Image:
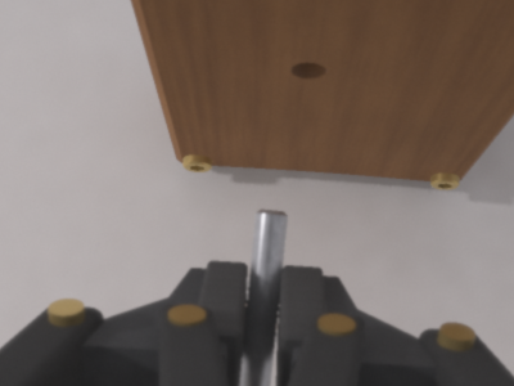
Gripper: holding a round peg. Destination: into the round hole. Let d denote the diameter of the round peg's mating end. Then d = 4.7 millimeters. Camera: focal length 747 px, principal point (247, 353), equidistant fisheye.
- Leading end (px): (272, 210)
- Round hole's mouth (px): (308, 71)
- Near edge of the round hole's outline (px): (309, 62)
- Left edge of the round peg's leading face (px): (260, 209)
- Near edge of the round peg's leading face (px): (271, 210)
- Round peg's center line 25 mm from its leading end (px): (255, 379)
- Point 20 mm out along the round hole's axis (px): (303, 185)
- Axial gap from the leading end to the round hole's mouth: 26.3 mm
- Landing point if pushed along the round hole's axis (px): (281, 51)
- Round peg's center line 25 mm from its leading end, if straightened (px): (261, 383)
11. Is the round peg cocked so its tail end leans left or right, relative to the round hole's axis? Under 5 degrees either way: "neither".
neither
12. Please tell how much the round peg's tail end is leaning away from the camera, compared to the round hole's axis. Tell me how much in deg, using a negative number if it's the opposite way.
15
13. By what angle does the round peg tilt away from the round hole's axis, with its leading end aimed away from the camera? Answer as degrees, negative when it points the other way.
-15
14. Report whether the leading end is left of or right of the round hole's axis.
Left
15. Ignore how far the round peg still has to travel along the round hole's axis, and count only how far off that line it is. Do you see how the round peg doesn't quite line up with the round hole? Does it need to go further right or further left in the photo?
It needs to go further right.
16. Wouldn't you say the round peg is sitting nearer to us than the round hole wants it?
Yes
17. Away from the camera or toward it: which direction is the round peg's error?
Toward the camera.
